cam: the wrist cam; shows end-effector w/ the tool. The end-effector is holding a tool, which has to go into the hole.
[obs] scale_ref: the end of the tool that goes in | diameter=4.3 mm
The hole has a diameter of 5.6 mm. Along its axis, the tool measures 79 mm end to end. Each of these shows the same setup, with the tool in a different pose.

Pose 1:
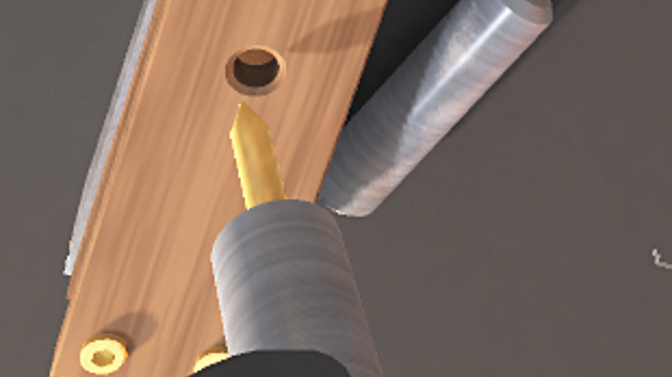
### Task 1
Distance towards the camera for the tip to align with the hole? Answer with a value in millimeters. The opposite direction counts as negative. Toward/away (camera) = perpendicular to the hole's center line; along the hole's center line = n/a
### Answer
0.3
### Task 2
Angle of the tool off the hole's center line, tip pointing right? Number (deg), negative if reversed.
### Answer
-8
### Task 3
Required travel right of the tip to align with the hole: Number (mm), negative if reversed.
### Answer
1.4
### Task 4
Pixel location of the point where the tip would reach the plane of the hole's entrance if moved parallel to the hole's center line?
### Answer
[244, 73]

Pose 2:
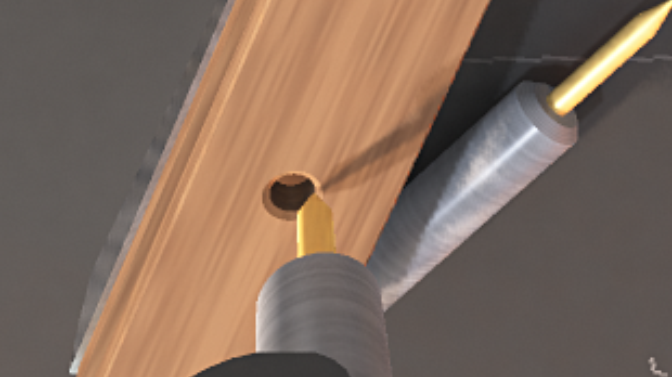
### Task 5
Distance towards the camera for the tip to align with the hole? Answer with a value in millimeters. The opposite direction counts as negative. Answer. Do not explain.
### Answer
0.1
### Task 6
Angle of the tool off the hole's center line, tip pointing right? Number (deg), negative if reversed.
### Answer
0
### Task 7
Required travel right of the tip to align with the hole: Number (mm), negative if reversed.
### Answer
-2.5
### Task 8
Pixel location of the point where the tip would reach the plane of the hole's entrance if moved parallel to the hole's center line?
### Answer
[313, 195]

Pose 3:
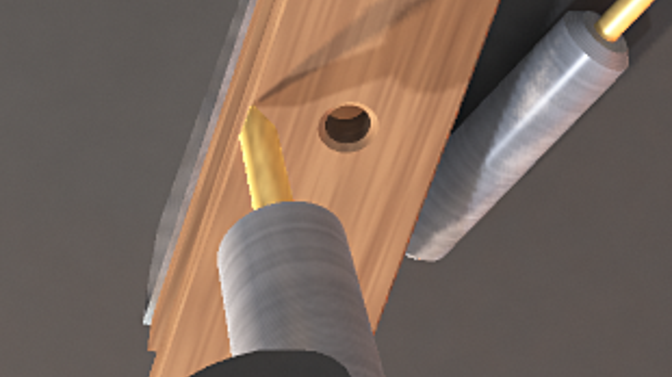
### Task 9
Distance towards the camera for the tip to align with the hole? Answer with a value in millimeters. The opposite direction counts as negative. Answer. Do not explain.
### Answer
-4.2
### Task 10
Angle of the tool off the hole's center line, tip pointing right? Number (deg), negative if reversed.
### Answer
-6
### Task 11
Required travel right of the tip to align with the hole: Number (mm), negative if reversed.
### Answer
11.2
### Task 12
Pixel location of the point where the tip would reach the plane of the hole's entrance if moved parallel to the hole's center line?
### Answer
[252, 105]

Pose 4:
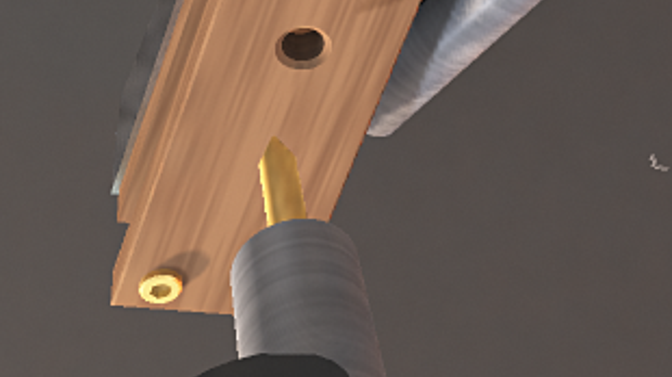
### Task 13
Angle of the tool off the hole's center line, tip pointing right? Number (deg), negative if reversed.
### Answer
-3
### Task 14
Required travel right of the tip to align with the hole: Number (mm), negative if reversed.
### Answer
4.6
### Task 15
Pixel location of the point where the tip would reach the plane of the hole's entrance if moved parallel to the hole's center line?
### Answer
[268, 55]

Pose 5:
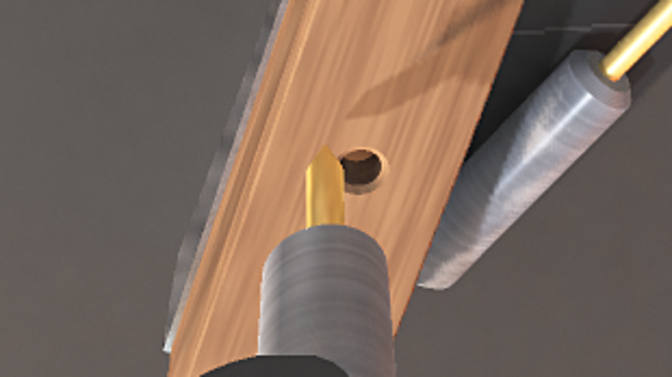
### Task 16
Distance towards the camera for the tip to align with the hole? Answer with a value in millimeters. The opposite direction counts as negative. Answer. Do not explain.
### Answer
-6.8
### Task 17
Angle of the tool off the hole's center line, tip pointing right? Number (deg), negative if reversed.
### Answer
1
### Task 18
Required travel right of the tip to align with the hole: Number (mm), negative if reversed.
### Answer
4.2
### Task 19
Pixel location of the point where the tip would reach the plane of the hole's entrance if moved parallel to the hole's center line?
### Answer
[324, 130]

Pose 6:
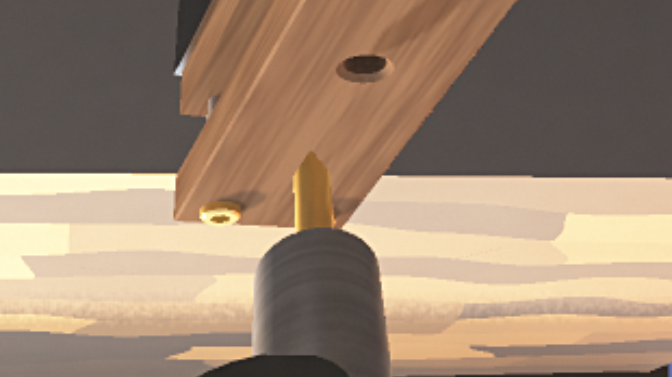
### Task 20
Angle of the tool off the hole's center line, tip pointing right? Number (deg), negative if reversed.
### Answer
-2
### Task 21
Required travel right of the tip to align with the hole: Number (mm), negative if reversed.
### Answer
6.9
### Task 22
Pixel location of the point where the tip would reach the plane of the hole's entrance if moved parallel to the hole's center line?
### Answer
[311, 74]

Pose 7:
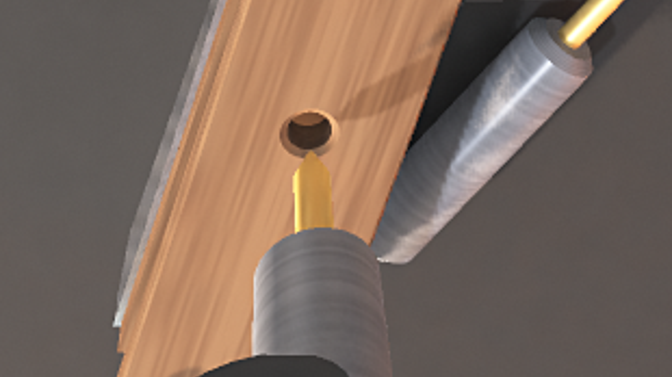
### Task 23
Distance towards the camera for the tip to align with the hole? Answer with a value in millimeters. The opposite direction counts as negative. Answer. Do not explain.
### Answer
0.0
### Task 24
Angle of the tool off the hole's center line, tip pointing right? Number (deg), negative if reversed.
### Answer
0
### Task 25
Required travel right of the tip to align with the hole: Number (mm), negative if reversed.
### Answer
0.0
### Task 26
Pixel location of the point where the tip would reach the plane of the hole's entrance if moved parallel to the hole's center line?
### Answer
[309, 133]

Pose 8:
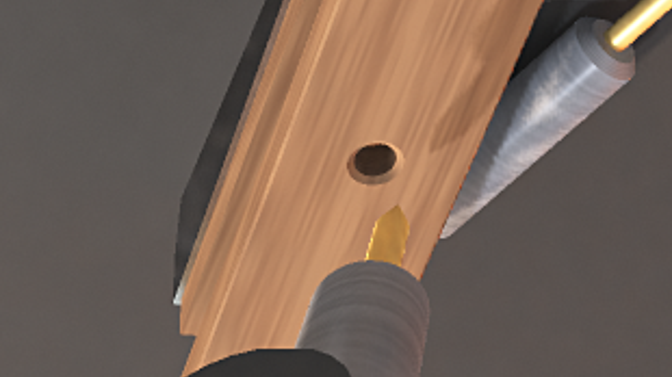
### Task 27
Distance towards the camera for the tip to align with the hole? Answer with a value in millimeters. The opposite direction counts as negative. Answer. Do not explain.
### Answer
1.7
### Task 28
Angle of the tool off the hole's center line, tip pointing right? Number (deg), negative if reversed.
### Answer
9
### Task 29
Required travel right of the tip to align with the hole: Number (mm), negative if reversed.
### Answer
-1.9
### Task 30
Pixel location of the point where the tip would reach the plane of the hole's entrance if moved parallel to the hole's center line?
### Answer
[391, 171]
